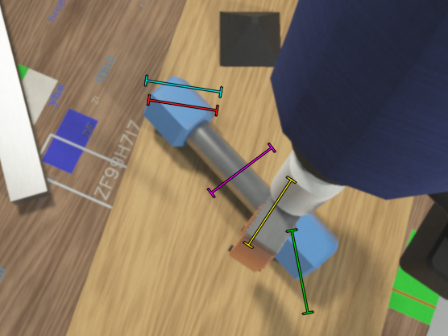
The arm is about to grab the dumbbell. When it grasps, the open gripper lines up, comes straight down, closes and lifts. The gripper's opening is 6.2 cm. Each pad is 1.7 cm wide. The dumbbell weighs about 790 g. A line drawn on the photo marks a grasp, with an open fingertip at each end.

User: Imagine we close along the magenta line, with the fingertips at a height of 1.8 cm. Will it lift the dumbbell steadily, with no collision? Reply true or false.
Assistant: true
